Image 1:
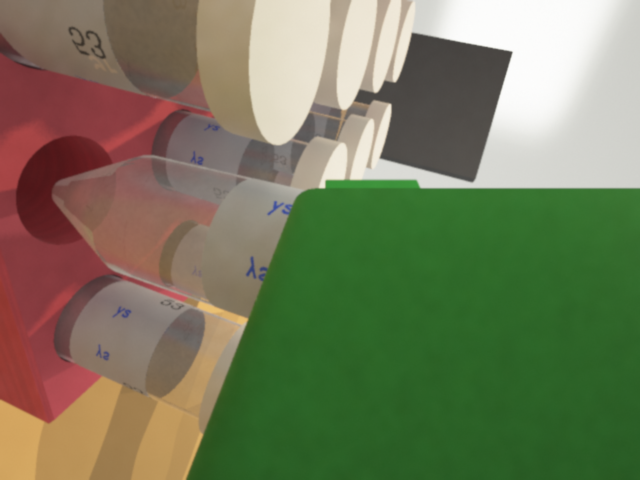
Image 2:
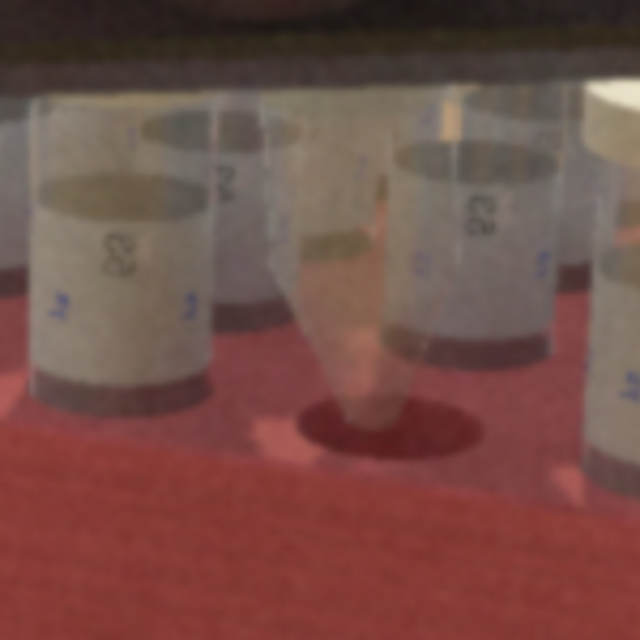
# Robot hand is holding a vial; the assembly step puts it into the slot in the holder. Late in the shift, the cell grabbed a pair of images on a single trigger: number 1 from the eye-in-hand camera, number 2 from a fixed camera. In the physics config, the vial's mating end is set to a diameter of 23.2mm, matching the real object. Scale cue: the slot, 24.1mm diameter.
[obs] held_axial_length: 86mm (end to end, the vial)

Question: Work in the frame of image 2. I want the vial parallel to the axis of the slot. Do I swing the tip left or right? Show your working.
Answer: Tip at x=373, y=420
30 mm back along its center line: x=362, y=189
If it were straight, that would be at x=383, y=188
The difference has a component of 21.4 px left
At about 8.23 px/mm, that's 21.4 / 8.23 = 2.6 mm
Its rear end leans asin(2.6 / 30) = 5° that way, so its tip points right
Answer: left
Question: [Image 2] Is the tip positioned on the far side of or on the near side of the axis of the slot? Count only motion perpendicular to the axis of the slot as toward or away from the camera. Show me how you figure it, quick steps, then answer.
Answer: Image 2: tip at x=373, y=420, slot at x=389, y=426
Image 1: tip at x=65, y=192, slot at x=72, y=191
Let g be the gap along the axis, d the offset away from image 2's camera, and s the offset to the right in image 2
s ≈ -2.1 mm
In image 2 it looks 0.7 mm out along the axis: 0.94 g + 0.34 d = 0.7
In image 1 it looks 0.7 mm across the axis (down is positive): -0.79 d + 0.62 s = 0.7
Solving: g = 1.7 mm, d = -2.5 mm
Answer: near side
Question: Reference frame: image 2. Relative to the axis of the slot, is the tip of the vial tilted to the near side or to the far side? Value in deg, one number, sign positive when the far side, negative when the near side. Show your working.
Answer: If it were straight, the vial would be seen about 70° from end-on
It's seen about 69° from end-on
Its rear end leans 70 - 69 = 1° to the near side, so its tip points to the far side
Answer: 1
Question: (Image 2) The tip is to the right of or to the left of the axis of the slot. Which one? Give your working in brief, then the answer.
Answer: Tip at x=373, y=420, slot at x=389, y=426
Gap along the axis ≈ 1.7 mm
Pushed straight in, it lands at x=372, y=432
Its miss has a component of 16.7 px left
Scale that way ≈ 8.02 px/mm
Offset = 16.7 / 8.02 = 2.1 mm
Answer: left
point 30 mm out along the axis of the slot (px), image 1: x=192, y=232
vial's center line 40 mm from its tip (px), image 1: x=231, y=241
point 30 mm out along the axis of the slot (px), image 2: x=400, y=196
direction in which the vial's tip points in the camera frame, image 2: [0.06, 0.96, 0.28]
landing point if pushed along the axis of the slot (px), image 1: x=59, y=190
